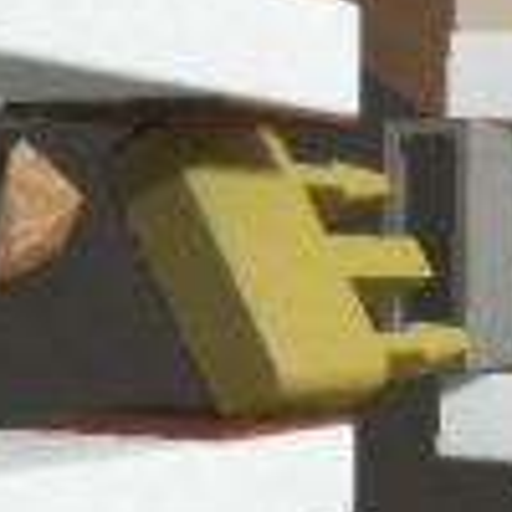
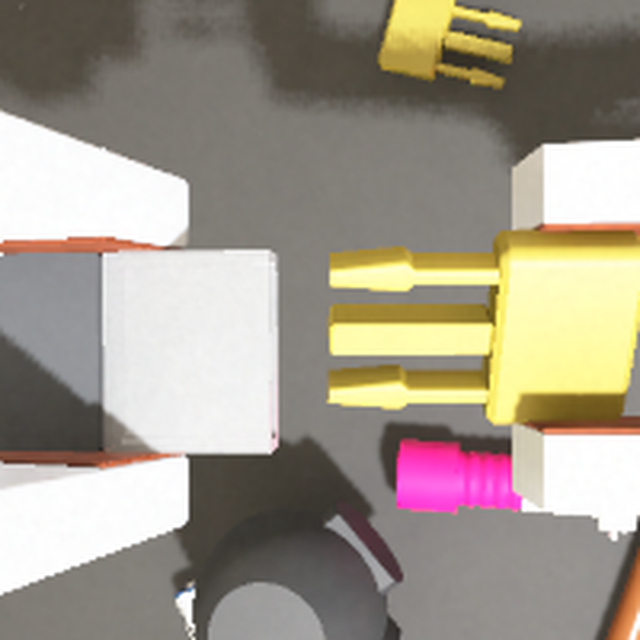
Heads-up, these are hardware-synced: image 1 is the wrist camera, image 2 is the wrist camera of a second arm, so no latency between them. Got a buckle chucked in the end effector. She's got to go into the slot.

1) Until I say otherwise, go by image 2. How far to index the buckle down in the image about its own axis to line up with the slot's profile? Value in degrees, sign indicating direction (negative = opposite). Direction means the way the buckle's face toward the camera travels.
-30

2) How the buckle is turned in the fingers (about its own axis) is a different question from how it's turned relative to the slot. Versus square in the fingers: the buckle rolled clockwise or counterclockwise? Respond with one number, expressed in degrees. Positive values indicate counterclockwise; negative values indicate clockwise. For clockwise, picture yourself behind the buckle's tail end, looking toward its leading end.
30

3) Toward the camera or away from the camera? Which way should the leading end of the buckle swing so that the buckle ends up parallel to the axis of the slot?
Away

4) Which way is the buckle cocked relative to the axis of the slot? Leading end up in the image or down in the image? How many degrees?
0 deg
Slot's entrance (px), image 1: [424, 244]
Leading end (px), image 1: [405, 271]
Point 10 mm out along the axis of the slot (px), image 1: [389, 243]
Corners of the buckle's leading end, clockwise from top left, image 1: [341, 200], [383, 172], [470, 346], [426, 372]
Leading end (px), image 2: [329, 329]
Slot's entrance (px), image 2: [273, 351]
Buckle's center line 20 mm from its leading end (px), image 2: [480, 329]
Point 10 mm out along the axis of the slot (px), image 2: [348, 350]
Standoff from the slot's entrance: 7.5 mm
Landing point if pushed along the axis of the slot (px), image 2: [273, 329]
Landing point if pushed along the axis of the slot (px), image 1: [431, 271]

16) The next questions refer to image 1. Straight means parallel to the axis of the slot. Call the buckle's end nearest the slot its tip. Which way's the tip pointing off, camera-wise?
Toward the camera.

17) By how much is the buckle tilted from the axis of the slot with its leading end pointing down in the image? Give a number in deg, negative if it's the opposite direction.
0

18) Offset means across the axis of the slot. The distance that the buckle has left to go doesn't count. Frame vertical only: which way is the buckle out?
Toward the bottom

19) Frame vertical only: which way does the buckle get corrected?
Toward the top
